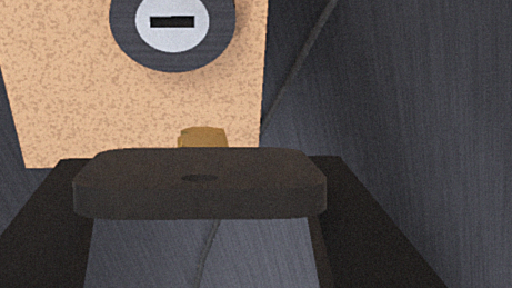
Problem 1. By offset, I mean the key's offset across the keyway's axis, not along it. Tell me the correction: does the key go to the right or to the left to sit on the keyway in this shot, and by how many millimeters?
To the left, 5.7 millimeters
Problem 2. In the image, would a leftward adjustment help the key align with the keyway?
Yes
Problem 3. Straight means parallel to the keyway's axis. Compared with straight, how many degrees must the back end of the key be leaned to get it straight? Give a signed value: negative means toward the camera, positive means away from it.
+34.0°
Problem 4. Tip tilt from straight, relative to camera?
34.0° away from the camera.
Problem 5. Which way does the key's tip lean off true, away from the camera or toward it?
Away
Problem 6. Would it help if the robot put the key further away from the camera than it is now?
No
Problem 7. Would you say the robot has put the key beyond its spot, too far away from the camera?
Yes
